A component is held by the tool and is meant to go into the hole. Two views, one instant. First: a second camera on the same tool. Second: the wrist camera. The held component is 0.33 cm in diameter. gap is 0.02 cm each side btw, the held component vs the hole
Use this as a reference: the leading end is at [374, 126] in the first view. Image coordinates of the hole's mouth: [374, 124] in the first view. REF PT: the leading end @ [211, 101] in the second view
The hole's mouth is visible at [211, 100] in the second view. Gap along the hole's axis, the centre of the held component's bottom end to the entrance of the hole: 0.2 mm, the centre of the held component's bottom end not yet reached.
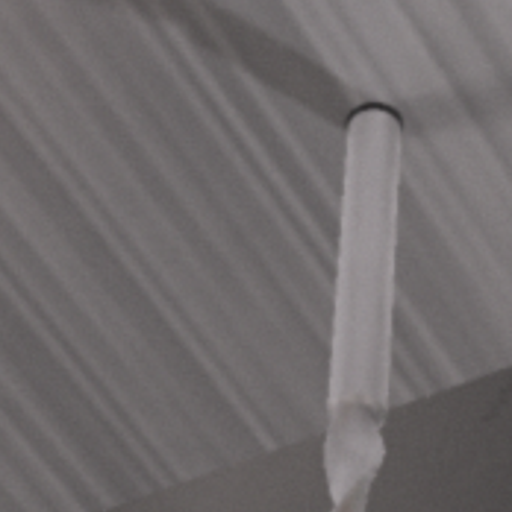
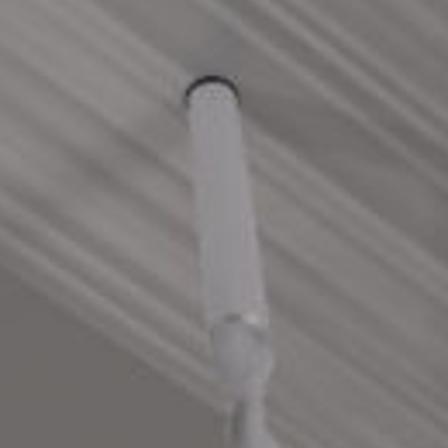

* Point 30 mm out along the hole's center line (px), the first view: [382, 497]
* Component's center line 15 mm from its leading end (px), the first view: [364, 294]
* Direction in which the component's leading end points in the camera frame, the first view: [0.05, -0.54, 0.84]
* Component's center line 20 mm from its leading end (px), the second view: [233, 286]
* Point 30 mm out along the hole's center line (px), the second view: [212, 402]
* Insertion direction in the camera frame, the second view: [0.00, -0.48, 0.88]
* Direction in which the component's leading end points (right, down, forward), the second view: [-0.06, -0.48, 0.87]
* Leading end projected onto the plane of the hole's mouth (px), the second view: [211, 100]
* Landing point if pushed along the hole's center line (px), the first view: [374, 124]

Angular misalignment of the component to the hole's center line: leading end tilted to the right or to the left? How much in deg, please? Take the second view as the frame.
3° left

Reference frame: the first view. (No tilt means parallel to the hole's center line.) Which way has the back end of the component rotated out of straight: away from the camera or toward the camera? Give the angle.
Toward the camera, 2°

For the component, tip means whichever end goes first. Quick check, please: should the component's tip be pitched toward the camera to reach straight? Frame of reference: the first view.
Yes
